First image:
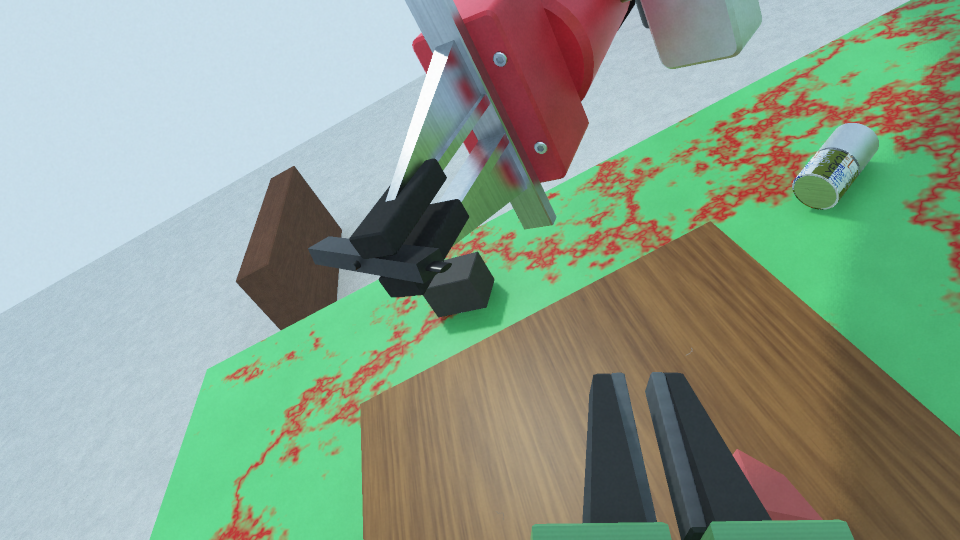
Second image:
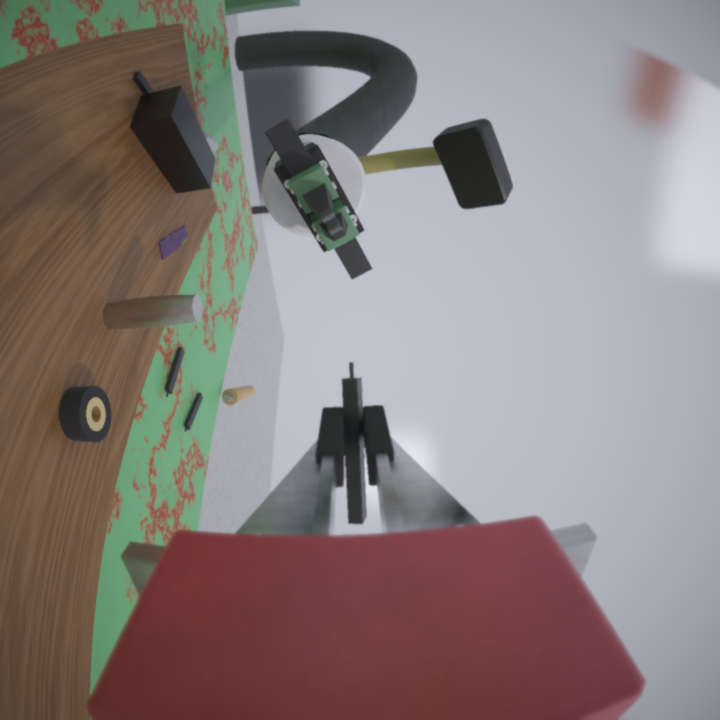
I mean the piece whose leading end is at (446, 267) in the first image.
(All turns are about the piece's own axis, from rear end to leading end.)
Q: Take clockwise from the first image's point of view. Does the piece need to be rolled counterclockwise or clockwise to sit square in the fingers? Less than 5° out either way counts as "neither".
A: Counterclockwise
